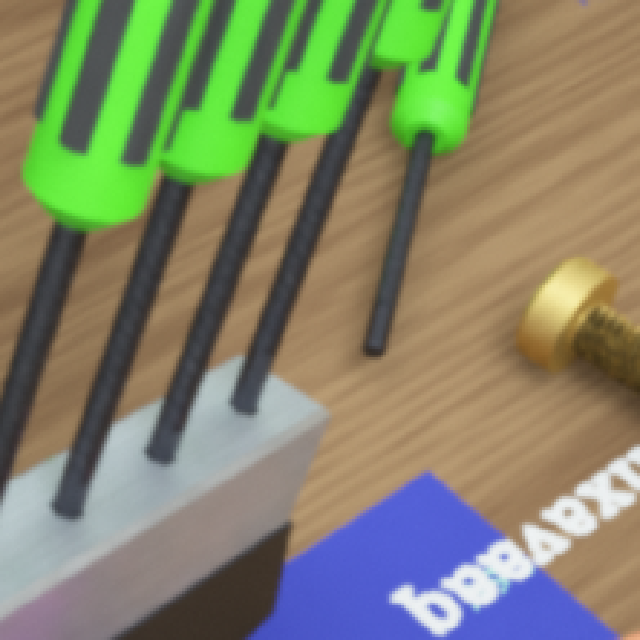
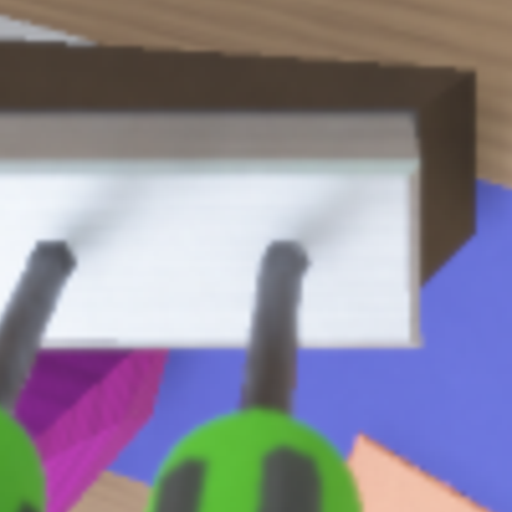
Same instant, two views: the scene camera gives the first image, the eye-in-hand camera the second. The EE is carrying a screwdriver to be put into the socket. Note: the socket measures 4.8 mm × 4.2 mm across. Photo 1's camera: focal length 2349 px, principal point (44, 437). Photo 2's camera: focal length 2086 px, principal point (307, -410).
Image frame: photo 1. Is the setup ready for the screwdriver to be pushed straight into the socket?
Yes. It's lined up and straight, so slide it straight in.
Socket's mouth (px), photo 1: (243, 406)
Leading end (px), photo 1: (242, 405)
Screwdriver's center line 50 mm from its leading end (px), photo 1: (360, 87)
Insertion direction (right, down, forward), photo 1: [-0.26, 0.80, 0.55]
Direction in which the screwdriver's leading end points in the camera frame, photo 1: [-0.25, 0.80, 0.55]
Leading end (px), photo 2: (281, 263)
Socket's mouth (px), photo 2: (284, 263)
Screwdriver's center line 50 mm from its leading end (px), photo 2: (260, 474)
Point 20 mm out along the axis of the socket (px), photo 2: (279, 334)
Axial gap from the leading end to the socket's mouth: 0.2 mm
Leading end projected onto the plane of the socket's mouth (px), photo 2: (281, 262)
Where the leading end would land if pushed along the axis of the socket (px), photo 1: (241, 406)
